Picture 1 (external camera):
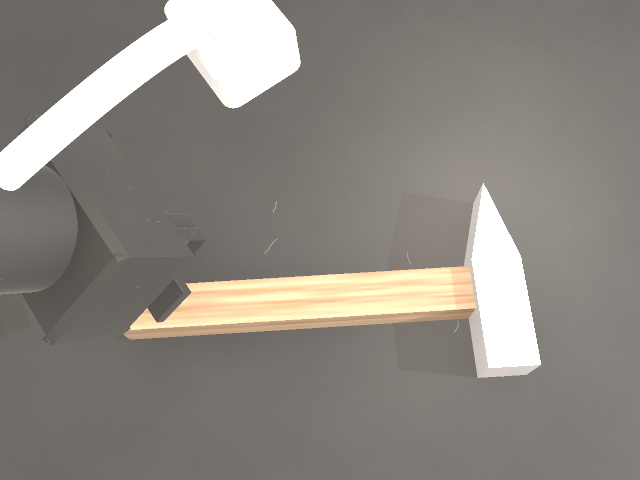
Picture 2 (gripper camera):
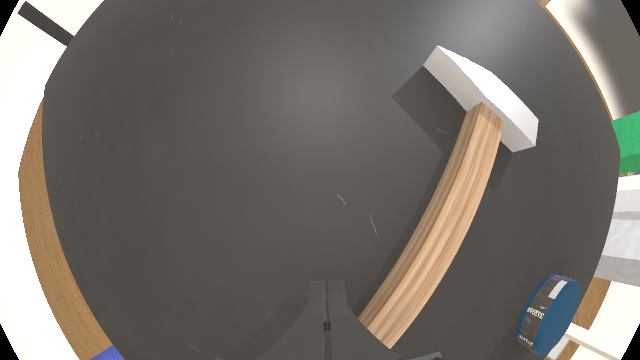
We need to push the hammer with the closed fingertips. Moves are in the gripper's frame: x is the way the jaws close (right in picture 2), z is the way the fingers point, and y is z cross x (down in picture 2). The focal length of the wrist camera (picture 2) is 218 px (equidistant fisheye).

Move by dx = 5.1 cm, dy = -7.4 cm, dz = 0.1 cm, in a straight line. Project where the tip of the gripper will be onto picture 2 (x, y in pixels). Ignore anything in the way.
(439, 170)

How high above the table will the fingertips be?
5.0 cm

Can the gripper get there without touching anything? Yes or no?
Yes

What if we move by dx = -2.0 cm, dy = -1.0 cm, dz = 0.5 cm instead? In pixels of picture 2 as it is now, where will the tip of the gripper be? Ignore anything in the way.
(292, 270)

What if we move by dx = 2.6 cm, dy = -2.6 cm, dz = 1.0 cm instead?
(372, 242)
